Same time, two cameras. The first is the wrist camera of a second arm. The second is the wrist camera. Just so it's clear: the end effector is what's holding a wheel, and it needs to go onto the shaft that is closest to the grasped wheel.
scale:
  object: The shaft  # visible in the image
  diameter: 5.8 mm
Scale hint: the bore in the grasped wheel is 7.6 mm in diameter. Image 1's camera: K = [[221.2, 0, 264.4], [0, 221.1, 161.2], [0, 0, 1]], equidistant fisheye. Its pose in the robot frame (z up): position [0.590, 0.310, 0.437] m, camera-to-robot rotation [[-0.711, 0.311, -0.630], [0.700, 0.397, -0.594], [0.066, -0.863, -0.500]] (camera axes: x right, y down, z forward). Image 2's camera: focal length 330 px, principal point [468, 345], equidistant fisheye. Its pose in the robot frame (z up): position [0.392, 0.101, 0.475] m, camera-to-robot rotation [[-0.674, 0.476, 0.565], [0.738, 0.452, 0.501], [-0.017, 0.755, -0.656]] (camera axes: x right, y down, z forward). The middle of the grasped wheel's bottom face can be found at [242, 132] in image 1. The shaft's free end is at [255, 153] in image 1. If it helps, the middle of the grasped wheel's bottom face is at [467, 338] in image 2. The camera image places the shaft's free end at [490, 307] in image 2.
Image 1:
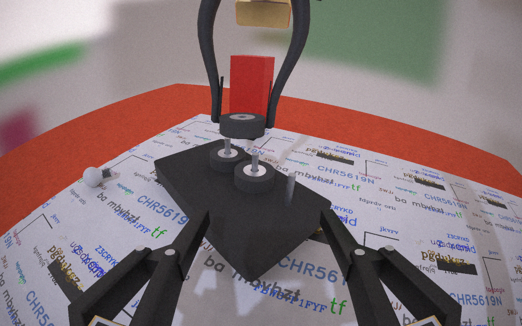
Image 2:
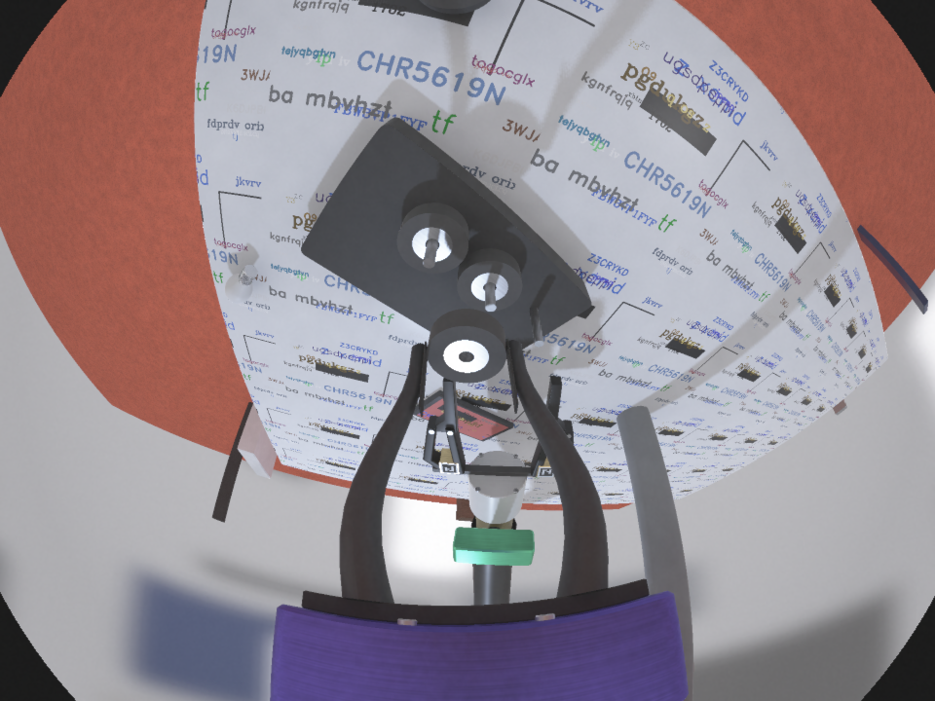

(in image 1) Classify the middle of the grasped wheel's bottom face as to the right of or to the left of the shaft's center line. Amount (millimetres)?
12.1 mm left
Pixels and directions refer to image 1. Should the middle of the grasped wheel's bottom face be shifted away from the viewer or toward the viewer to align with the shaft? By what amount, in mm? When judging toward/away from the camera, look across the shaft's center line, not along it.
1.0 mm away
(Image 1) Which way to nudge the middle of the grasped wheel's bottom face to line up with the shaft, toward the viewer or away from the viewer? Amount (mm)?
1.0 mm away
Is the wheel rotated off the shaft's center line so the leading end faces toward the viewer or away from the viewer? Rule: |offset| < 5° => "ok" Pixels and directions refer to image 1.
toward
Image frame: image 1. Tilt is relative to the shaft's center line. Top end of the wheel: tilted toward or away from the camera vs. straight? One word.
away
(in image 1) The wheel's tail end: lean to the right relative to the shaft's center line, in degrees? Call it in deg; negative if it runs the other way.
-1
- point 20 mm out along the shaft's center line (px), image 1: [256, 132]
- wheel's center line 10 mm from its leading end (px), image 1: [242, 120]
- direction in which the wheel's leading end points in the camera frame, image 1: [-0.04, 0.91, 0.40]
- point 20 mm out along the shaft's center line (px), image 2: [491, 335]
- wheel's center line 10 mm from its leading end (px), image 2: [466, 352]
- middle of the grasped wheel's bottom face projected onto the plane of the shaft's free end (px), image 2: [468, 310]
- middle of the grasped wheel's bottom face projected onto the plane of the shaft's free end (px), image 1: [241, 153]
